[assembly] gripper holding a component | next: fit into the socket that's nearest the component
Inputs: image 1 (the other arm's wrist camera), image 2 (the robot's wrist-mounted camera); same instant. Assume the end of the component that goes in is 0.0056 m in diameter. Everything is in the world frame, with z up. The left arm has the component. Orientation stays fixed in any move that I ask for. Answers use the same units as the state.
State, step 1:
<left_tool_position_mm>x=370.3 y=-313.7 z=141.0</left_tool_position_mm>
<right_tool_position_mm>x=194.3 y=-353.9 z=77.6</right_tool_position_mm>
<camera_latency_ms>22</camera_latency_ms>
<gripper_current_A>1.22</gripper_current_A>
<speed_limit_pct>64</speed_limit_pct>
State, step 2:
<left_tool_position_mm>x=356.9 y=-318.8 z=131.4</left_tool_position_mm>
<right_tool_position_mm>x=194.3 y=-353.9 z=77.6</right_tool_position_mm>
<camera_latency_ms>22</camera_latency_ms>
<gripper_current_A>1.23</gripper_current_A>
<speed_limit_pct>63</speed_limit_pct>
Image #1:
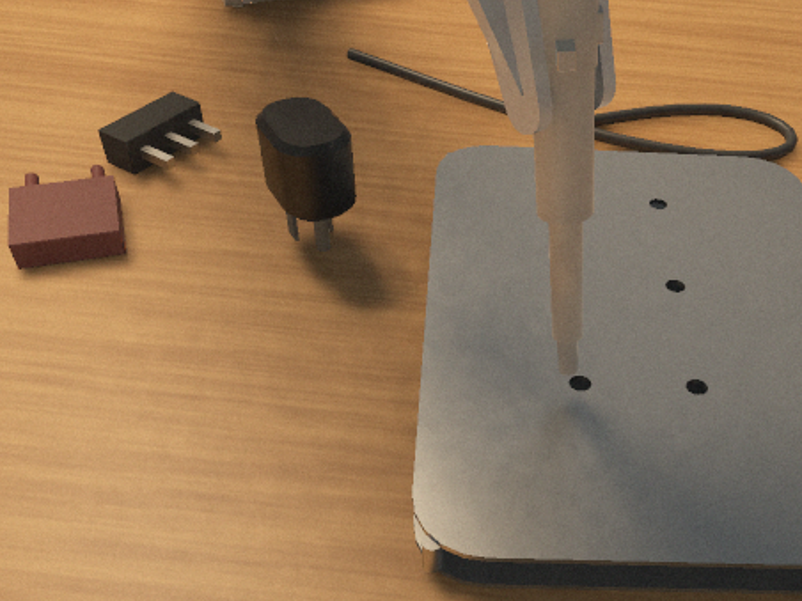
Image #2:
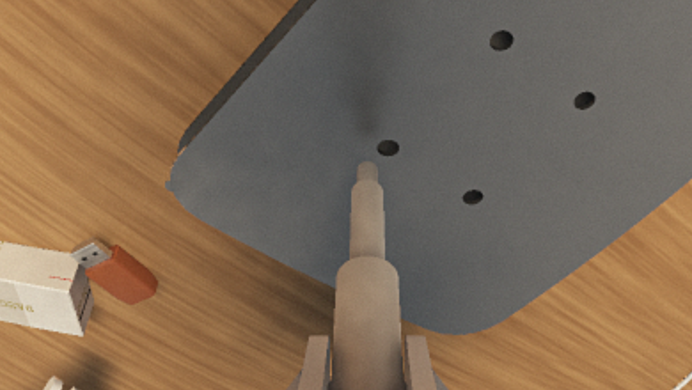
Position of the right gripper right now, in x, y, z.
x=194.3 y=-353.9 z=77.6

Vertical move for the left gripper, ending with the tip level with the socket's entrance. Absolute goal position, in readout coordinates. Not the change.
x=356.9 y=-318.8 z=122.8

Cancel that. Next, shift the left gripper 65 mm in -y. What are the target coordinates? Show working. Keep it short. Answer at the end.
Now at x=356.9 y=-318.8 z=131.4
Move by x=0.0 y=-65.0 z=0.0
x: 356.9 + 0.0 = 356.9
y: -318.8 - 65.0 = -383.8
z: 131.4 + 0.0 = 131.4
Answer: x=356.9 y=-383.8 z=131.4

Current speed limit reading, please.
63%
